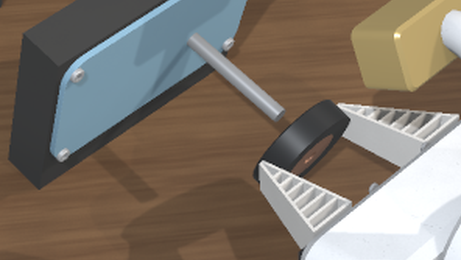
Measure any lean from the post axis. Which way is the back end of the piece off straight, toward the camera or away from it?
Away from the camera, by 5°.

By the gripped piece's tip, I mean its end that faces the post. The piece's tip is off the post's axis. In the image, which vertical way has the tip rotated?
Up

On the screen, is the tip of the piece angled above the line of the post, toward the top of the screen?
Yes

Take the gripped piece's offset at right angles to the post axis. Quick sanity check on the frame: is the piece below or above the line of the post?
Below

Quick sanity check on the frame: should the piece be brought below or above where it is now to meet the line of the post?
Above

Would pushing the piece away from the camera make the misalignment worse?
Yes

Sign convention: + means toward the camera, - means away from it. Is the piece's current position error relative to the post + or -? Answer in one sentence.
The error is -.

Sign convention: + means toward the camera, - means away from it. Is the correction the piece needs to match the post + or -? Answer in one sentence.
The correction is +.
